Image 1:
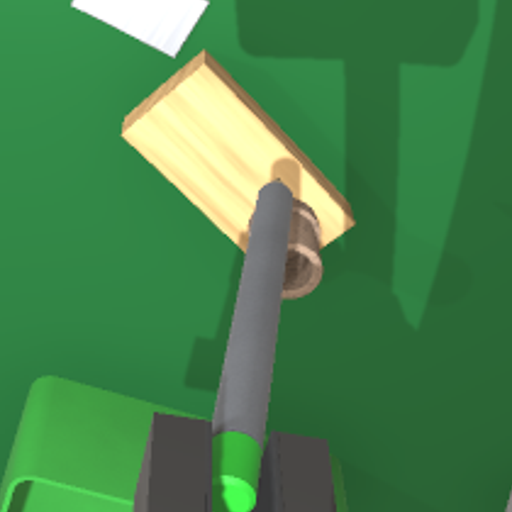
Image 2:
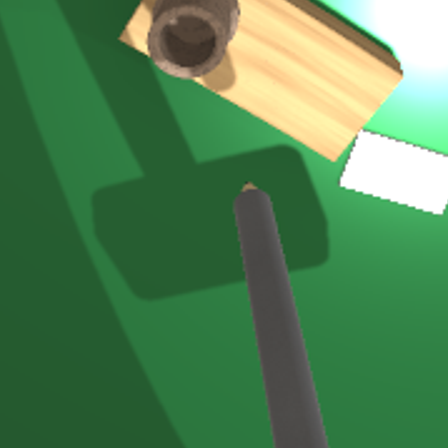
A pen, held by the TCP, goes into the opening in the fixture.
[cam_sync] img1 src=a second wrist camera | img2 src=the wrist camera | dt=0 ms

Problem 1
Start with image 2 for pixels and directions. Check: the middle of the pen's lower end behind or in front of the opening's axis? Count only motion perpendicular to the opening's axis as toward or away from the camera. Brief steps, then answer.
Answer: Image 2: leading end at (247, 182), opening at (186, 42)
Image 1: leading end at (278, 179), opening at (290, 272)
Let g be the gap along the axis, d the offset away from image 2's camera, and s the offset to the right in image 2
s ≈ 26.0 mm
In image 2 it looks 35.4 mm out along the axis: 0.34 g + 0.93 d - 0.13 s = 35.4
In image 1 it looks -30.1 mm out along the axis: 0.54 g - 0.68 d - 0.5 s = -30.1
Solving: g = 14.3 mm, d = 36.5 mm
Final answer: behind
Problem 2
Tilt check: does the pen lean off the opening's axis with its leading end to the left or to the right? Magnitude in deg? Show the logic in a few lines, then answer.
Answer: Leading end at (247, 182)
50 mm back along its center line: (265, 271)
If it were straight, that would be at (239, 272)
The difference has a component of 26.2 px to the right
At about 3.86 px/mm, that's 26.2 / 3.86 = 6.8 mm
Its rear end leans asin(6.8 / 50) = 8° that way, so its leading end points to the left
Final answer: 8 degrees left
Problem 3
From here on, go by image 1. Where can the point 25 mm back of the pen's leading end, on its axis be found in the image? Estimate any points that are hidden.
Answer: (272, 213)
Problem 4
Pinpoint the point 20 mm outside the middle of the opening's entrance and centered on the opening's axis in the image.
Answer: (294, 303)
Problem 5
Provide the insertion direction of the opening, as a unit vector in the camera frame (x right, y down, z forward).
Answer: [0.00, -0.69, 0.72]
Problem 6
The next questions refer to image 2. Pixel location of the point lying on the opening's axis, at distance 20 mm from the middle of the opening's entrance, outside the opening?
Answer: (178, 65)
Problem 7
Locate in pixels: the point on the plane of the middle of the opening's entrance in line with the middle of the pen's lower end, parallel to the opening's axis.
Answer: (249, 162)
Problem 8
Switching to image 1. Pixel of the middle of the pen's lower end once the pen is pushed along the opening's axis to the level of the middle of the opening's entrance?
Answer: (275, 160)
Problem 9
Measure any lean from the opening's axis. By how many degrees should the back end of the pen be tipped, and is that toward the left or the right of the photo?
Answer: 7°, toward the right.
